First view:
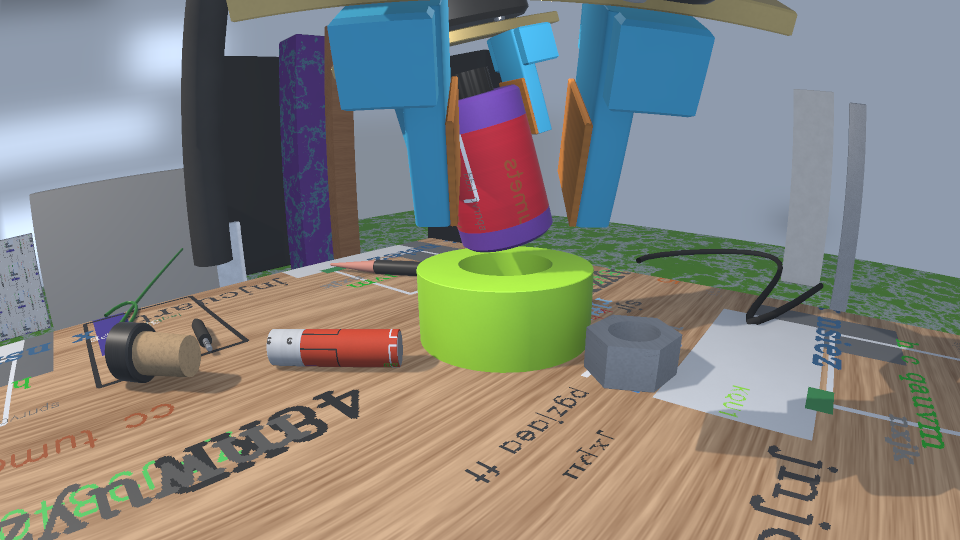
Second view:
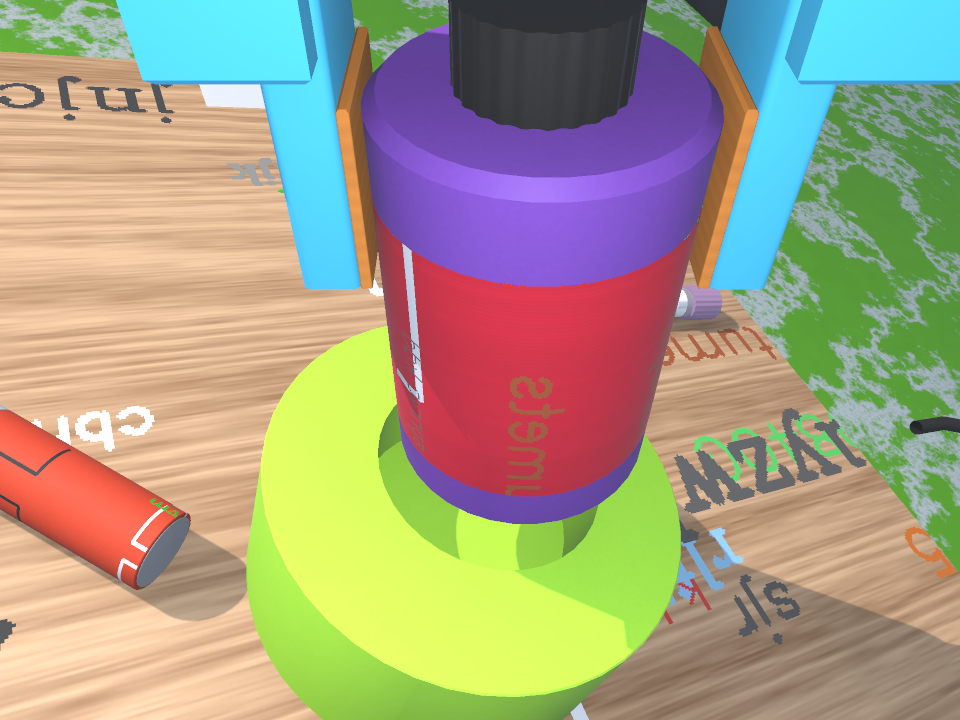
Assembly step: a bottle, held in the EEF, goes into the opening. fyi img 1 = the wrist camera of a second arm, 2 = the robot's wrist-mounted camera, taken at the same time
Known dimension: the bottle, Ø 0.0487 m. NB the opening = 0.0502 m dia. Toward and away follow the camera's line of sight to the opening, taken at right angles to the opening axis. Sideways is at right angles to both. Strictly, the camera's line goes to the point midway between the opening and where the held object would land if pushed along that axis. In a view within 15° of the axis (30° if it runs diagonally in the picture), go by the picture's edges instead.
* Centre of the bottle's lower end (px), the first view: [508, 233]
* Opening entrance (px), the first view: [505, 263]
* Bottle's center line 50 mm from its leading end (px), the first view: [482, 142]
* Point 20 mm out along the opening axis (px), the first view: [505, 225]
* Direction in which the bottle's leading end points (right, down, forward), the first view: [0.27, 0.89, 0.38]
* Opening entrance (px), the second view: [491, 464]
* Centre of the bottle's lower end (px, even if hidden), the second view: [520, 424]
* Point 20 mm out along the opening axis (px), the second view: [521, 407]
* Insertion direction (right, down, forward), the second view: [-0.29, 0.66, 0.69]
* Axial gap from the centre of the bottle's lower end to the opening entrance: 16 mm
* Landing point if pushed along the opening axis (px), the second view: [497, 468]
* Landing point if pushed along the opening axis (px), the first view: [508, 263]
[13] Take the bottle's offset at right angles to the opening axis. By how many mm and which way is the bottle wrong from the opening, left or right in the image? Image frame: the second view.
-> 1 mm right
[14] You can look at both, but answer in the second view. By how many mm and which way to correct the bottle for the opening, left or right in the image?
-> 1 mm left
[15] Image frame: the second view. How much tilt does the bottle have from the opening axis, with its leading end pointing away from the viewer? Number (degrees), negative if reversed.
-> 7
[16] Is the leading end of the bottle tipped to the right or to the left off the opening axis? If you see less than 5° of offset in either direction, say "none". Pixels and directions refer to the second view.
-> Right
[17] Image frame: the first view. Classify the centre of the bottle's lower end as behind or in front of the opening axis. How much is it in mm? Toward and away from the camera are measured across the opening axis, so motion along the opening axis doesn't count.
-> 0 mm
